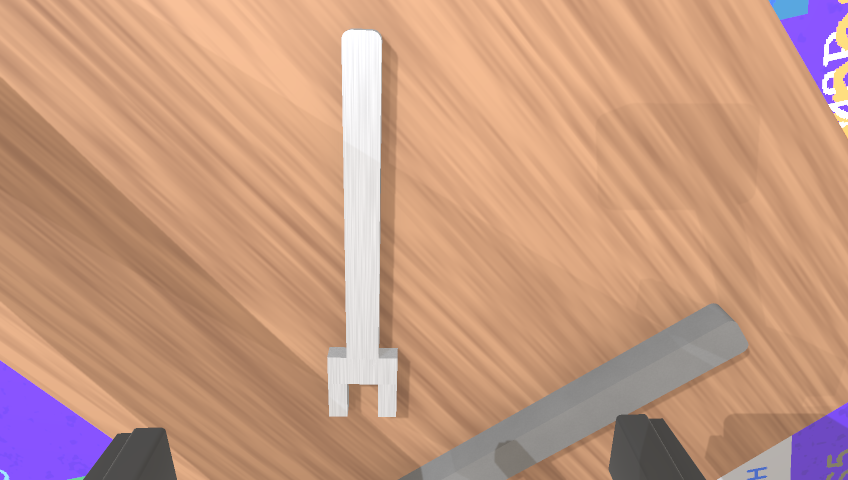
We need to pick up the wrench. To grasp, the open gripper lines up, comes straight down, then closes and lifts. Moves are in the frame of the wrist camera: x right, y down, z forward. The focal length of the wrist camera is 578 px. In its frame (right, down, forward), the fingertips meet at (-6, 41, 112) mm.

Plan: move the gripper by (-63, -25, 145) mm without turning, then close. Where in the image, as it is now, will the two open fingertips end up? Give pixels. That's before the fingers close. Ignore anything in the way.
(173, 276) and (365, 272)

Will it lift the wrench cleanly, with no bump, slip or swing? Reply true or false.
false

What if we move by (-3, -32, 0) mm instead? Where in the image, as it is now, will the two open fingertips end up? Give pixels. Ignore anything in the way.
(157, 287) and (596, 277)
